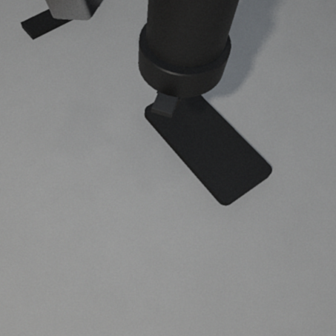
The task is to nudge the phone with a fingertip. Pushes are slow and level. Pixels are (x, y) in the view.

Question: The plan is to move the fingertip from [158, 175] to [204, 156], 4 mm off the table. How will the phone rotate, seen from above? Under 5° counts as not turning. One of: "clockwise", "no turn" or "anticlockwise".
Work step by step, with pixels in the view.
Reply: In the view, it goes mostly right.
The center of mass is at [204, 140].
The push's line passes below the center of mass.
Pushing right, below the center of mass, turns it counterclockwise.
Answer: anticlockwise
